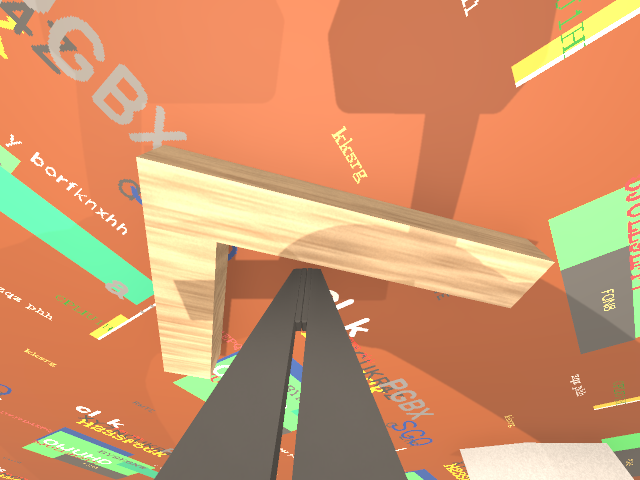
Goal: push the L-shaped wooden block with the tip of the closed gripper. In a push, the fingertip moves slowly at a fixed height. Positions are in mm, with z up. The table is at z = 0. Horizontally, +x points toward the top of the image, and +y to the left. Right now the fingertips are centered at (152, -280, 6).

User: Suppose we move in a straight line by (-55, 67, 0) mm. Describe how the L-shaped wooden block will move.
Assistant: It slides, and turns clockwise by about 10° (seen from above).

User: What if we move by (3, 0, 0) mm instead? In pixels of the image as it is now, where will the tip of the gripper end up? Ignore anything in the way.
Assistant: (307, 267)

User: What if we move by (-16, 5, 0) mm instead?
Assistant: (298, 297)
